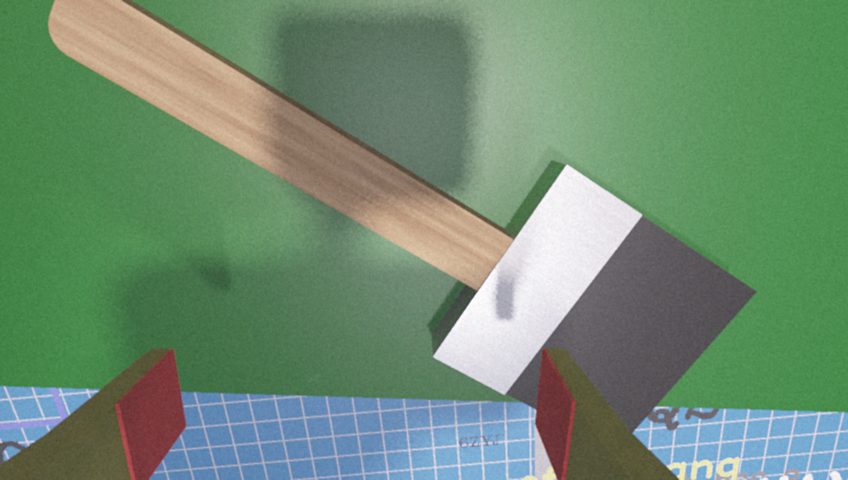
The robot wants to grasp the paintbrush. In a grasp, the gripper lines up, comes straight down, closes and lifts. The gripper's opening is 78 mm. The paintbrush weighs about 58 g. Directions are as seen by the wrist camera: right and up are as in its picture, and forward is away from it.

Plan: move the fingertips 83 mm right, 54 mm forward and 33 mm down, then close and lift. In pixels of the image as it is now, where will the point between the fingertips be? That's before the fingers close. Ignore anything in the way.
[627, 429]

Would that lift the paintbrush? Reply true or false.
false
